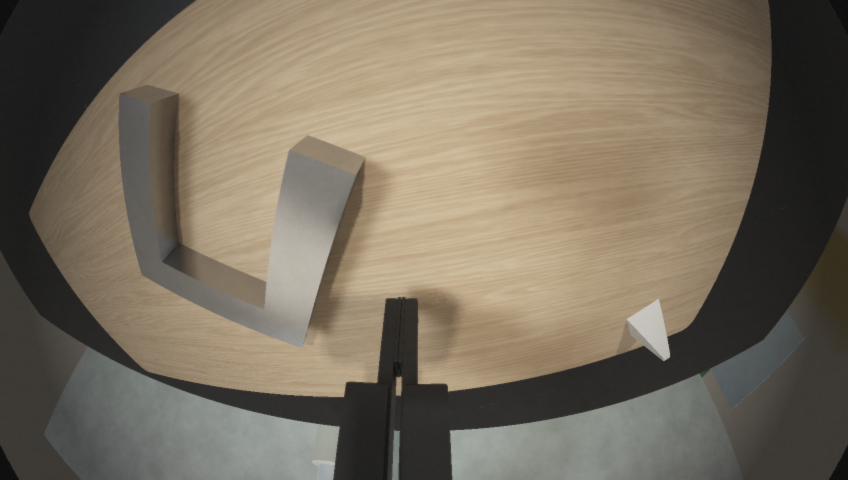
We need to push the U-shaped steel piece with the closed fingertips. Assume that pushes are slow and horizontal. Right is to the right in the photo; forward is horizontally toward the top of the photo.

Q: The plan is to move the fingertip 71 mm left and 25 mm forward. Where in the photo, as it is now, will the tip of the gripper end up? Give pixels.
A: (252, 265)

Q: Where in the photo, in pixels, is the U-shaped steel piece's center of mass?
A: (214, 245)

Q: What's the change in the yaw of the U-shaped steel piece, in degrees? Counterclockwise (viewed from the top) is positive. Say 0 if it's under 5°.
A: 0
